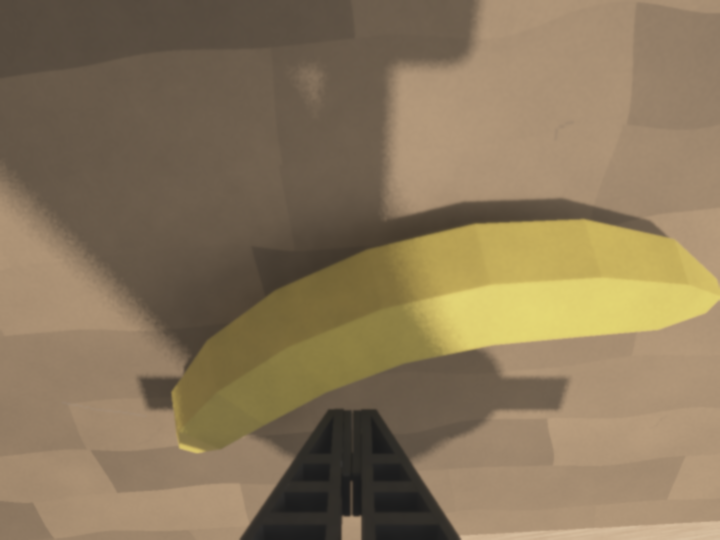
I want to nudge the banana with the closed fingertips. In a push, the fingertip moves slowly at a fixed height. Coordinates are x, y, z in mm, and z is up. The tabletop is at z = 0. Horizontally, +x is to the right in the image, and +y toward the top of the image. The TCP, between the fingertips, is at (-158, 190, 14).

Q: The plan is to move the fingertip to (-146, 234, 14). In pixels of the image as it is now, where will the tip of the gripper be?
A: (403, 293)

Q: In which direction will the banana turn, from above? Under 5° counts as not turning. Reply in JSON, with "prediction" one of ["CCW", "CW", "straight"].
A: {"prediction": "CW"}
